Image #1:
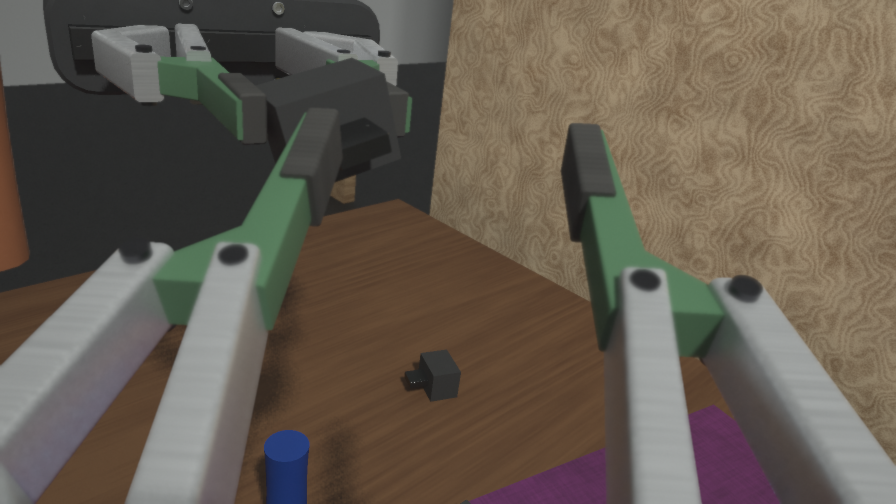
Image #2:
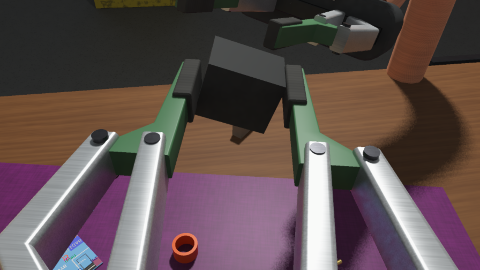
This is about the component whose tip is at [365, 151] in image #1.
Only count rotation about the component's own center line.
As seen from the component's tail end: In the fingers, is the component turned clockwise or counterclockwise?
clockwise

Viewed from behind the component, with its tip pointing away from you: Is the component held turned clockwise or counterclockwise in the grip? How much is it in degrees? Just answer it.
clockwise, 16 degrees

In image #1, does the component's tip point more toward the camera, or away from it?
toward

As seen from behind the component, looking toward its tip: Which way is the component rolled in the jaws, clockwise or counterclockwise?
clockwise
